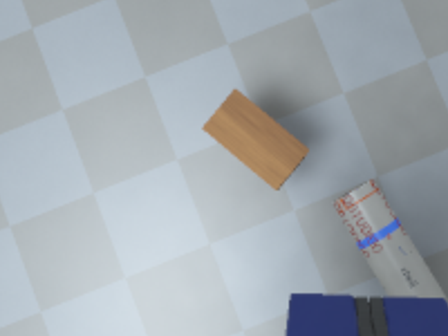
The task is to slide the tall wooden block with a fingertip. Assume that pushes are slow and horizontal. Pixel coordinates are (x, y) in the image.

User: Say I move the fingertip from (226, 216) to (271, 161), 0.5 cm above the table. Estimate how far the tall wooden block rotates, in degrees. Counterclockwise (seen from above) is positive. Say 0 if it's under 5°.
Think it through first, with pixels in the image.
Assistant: In the image, it goes mostly up.
The center of mass is at (258, 144). Projected to the push's height, it's at (261, 149).
The push's line passes right of the center of mass.
Pushing up, right of the center of mass, turns it counterclockwise.
Answer: 38
